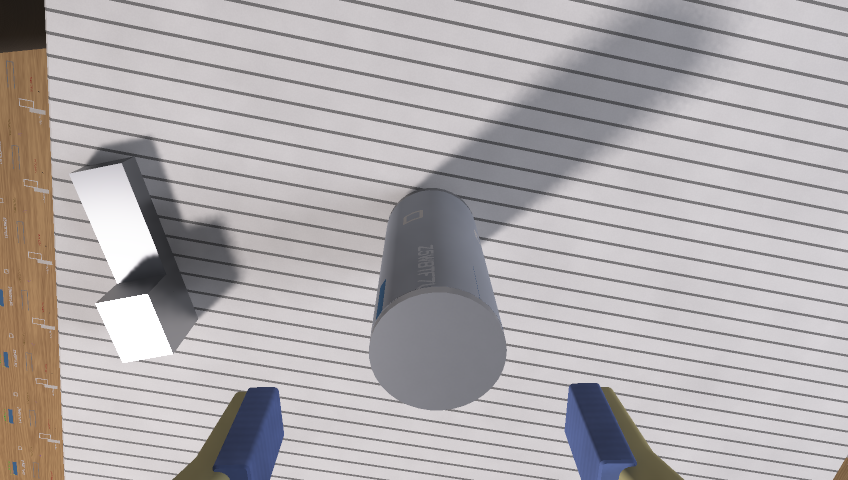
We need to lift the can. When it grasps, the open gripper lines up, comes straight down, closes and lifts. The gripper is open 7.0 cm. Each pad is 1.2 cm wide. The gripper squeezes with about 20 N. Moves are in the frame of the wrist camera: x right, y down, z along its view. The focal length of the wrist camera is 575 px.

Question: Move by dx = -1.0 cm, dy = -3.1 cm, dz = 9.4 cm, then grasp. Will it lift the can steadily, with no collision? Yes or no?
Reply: No

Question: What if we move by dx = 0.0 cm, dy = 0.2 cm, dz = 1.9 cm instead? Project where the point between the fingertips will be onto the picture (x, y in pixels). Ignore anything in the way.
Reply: (424, 398)

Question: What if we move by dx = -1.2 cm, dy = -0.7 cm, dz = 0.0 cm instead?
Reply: (375, 382)
